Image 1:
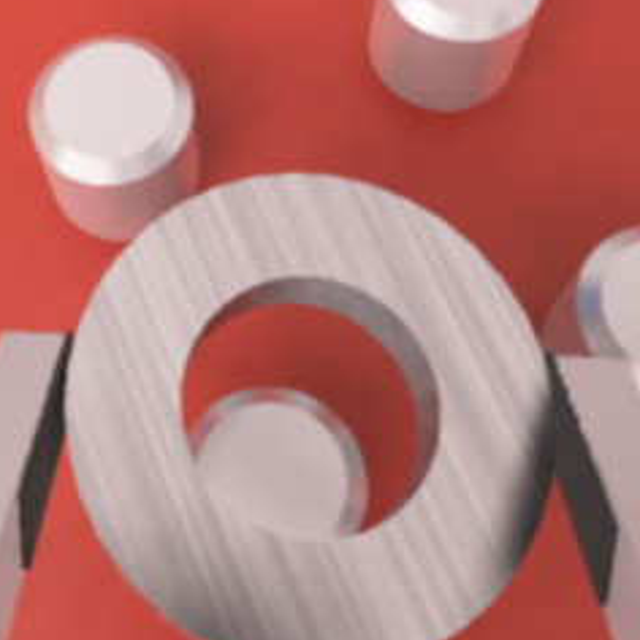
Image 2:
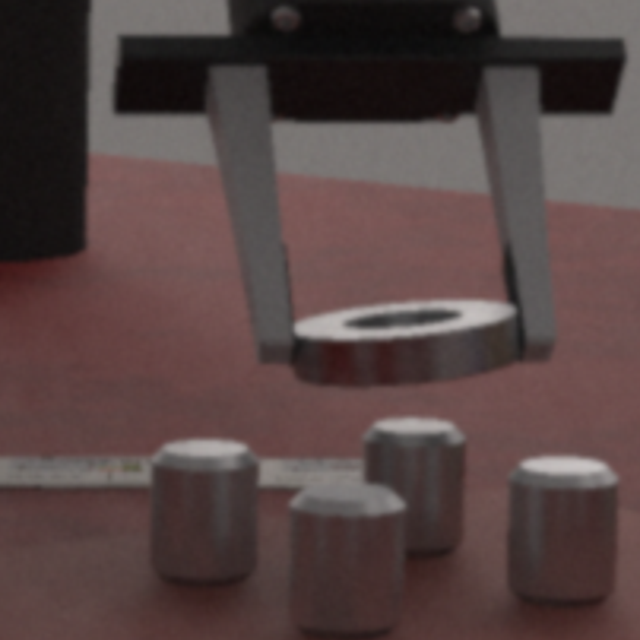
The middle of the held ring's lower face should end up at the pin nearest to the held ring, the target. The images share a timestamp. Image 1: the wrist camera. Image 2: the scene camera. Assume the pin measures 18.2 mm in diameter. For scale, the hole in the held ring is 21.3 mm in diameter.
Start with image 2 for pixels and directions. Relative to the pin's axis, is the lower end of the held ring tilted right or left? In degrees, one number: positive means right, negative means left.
6
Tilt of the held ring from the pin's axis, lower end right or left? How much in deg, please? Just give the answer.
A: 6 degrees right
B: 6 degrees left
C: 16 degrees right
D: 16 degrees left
A
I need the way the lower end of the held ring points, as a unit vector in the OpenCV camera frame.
[0.08, 1.00, 0.04]
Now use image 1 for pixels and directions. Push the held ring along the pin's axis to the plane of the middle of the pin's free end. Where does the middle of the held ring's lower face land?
x=292, y=445
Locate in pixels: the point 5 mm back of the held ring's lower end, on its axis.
x=304, y=411
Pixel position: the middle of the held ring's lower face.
x=296, y=421
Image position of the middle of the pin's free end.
x=271, y=479
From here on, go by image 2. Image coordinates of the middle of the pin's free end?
x=414, y=425
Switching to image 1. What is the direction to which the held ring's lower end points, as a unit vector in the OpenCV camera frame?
[-0.02, 0.42, 0.91]
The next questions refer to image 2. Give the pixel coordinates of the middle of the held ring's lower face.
x=407, y=367
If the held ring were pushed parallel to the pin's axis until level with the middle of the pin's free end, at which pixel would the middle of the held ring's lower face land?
x=406, y=429
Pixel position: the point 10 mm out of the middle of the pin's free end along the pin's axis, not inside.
x=415, y=369
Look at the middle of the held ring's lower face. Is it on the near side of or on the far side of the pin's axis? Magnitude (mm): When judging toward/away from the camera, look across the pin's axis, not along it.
3 mm to the near side
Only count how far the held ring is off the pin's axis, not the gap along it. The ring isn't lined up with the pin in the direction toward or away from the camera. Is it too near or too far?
Too near
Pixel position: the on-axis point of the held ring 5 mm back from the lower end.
x=404, y=338
